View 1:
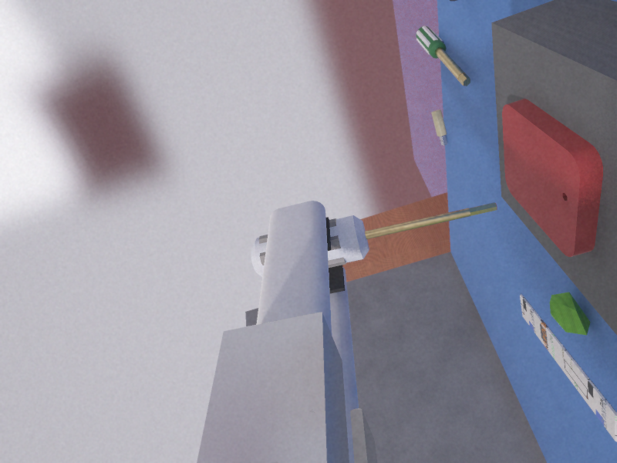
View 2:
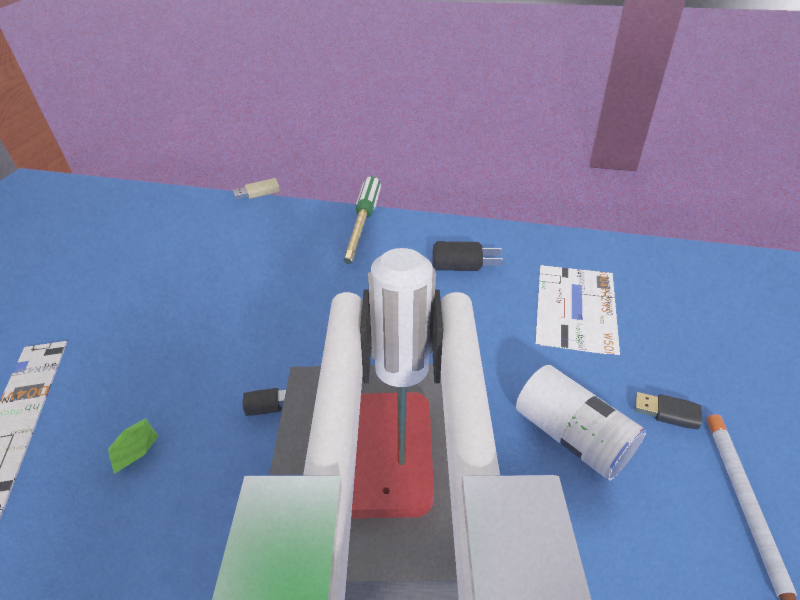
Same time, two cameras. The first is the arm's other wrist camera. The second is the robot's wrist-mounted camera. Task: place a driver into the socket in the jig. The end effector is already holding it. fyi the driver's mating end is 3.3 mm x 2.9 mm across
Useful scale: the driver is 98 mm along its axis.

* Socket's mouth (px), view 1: x=564, y=197
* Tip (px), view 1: x=495, y=206
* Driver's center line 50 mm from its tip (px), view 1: x=367, y=234
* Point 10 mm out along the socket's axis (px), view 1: x=538, y=204
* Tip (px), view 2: x=401, y=462
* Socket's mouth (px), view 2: x=386, y=490
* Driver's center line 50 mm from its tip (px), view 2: x=401, y=375
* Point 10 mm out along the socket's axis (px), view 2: x=384, y=479
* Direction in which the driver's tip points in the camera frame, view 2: [0.00, 0.79, 0.62]
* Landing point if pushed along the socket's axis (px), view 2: x=404, y=495
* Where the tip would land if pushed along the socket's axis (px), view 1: x=569, y=183
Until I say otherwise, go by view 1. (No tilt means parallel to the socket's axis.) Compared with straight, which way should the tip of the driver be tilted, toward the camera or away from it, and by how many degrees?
Away from the camera, 2.0°
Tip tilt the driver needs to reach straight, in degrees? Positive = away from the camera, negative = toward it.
+2.0°
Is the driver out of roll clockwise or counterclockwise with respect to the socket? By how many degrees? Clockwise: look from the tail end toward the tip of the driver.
Unclear from this view: somewhere between 24.0 degrees clockwise and 10.0 degrees counterclockwise. I'd look again from closer, or from another side.
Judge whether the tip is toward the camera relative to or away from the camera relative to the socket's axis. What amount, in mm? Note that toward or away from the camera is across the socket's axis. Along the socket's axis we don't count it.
Toward, 7.1 mm
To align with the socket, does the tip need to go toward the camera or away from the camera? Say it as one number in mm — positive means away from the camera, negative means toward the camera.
+7.1
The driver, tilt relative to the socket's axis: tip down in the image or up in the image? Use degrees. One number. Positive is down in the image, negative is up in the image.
+4.4
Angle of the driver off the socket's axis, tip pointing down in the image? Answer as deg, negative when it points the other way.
+4.4
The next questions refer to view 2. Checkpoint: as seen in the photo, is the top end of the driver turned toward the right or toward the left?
right
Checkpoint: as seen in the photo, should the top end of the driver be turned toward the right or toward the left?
left
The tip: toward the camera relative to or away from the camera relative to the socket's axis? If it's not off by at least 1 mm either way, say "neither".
Toward
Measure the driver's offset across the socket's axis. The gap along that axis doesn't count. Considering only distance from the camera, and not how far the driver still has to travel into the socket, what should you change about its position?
Move it farther from the camera
